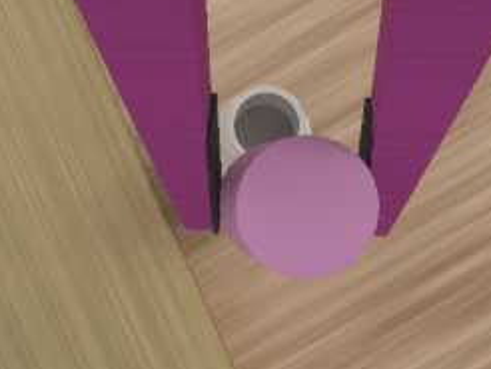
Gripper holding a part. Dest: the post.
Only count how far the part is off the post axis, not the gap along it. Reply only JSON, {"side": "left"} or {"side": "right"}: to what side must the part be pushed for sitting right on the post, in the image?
{"side": "left"}
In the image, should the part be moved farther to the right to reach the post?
No
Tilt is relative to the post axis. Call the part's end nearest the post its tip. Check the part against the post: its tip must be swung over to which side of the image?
Right
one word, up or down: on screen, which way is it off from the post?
down
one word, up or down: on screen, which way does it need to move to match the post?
up
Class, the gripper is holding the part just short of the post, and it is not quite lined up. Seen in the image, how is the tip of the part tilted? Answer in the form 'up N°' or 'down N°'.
up 4°
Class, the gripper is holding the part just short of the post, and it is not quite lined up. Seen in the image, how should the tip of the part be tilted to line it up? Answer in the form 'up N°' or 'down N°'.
down 4°
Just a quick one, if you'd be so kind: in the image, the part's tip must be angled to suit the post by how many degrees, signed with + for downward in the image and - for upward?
+4°
